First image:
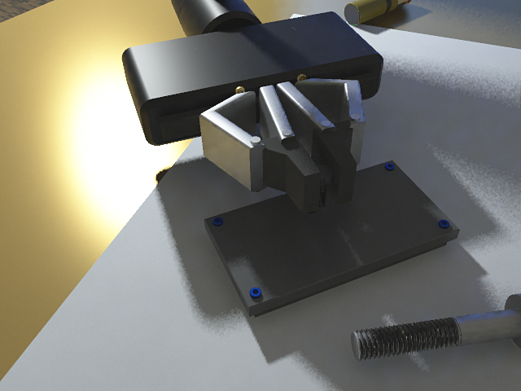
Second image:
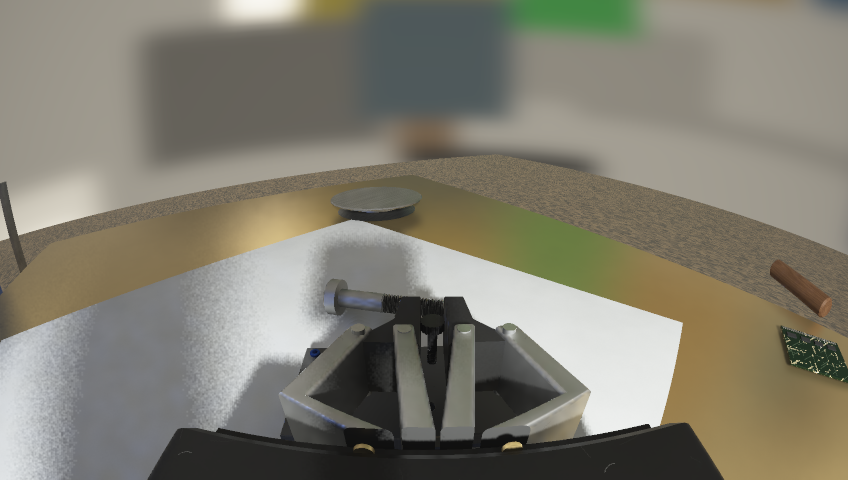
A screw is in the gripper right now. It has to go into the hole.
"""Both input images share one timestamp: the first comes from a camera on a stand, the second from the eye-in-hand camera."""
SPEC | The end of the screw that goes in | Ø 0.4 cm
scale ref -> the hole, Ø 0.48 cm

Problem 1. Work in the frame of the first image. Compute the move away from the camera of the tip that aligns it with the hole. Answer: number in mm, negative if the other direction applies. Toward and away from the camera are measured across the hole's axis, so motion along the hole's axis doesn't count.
11.3
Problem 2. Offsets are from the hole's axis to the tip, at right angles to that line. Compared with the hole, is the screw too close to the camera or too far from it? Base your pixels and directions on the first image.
Too close
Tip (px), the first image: x=320, y=205
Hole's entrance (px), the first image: x=311, y=209
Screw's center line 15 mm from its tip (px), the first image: x=322, y=181
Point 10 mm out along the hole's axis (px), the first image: x=312, y=195
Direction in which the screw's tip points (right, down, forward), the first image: [0.02, 0.73, 0.68]
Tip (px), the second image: x=431, y=361
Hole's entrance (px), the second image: x=429, y=406
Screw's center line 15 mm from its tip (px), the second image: x=432, y=332
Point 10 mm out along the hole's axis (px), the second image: x=429, y=389
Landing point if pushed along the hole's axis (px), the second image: x=431, y=386
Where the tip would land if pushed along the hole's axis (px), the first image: x=318, y=226
